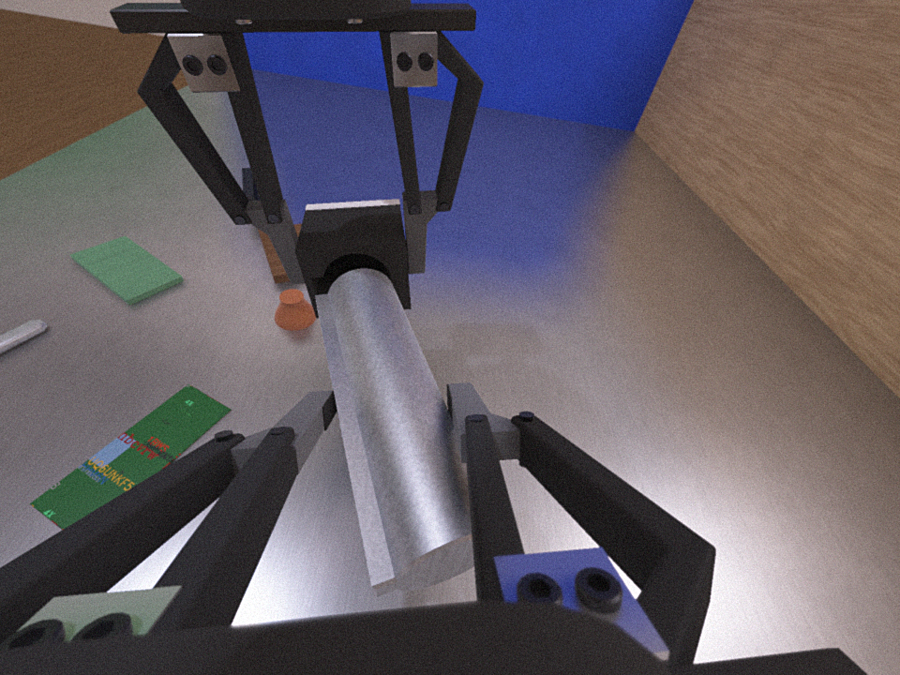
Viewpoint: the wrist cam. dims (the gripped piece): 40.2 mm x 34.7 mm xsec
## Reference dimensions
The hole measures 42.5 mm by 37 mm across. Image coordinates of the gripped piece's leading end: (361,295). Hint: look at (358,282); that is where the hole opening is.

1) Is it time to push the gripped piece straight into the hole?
No. Tilt the gripped piece's tail end 11 degrees to the left, pivoting on its tip. Turn it 6 degrees anticlockwise, as seen from its tail end. Move the gripped piece 1.8 mm to the left. Then slide it straight in.
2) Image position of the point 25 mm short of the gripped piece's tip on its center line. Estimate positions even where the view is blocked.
(371,326)
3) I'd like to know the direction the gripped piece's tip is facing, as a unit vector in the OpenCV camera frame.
[-0.35, -0.66, 0.66]
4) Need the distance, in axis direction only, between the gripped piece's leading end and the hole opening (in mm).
12.8
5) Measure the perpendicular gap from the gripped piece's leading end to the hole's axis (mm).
1.9
